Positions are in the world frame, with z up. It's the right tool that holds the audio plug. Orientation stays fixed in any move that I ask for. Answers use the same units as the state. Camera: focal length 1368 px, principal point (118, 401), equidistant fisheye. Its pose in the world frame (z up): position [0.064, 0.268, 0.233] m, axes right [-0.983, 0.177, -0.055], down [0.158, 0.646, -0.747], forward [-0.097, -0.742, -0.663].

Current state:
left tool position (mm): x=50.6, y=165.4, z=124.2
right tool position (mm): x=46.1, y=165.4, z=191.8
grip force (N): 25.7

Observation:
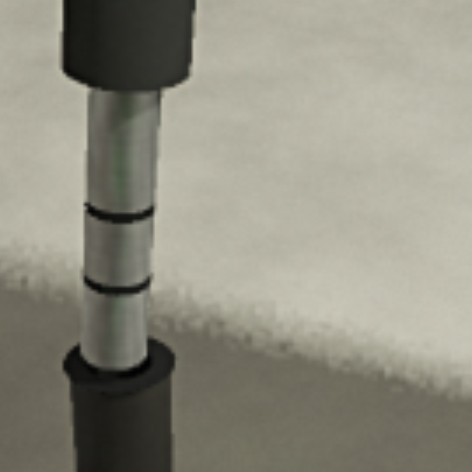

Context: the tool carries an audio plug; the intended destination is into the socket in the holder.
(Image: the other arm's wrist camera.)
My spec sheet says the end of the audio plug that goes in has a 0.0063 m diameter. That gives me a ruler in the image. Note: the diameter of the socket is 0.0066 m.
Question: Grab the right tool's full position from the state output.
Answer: x=46.1, y=165.4, z=191.8

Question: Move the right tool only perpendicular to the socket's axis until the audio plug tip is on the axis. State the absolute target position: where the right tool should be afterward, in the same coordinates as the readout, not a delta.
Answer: x=45.3, y=163.6, z=191.5
